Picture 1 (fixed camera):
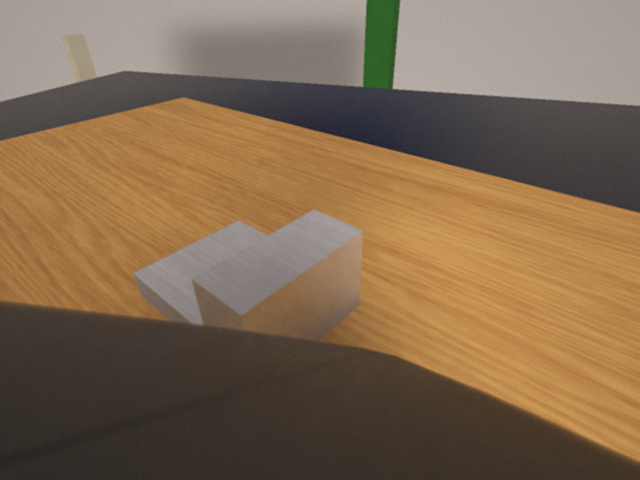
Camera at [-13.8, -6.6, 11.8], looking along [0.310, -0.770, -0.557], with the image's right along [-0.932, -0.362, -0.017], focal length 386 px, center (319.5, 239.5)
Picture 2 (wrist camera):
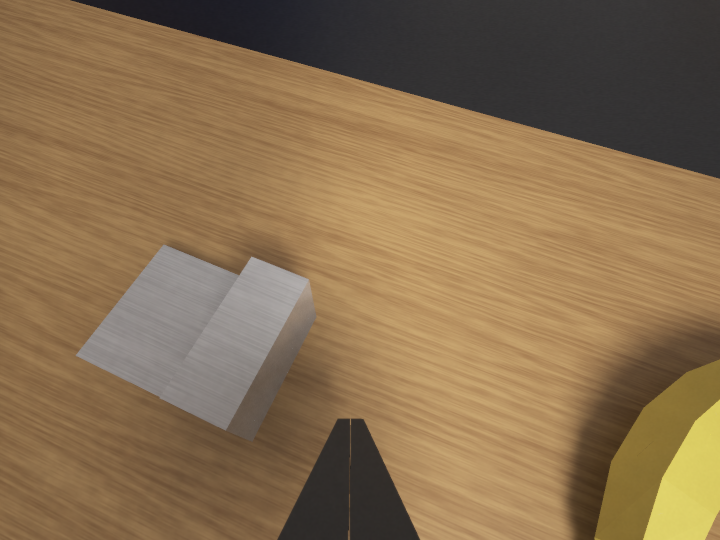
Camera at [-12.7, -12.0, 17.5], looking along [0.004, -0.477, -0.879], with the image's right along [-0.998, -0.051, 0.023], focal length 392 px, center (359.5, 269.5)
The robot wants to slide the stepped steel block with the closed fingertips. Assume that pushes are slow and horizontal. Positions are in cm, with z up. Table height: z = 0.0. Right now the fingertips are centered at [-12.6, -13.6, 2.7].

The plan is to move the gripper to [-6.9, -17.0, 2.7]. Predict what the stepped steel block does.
It slides along with almost no turn.

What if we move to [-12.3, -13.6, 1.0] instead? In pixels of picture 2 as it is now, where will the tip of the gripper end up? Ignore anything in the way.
[342, 433]

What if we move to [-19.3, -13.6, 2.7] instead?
[541, 439]

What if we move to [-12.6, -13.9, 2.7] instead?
[350, 419]
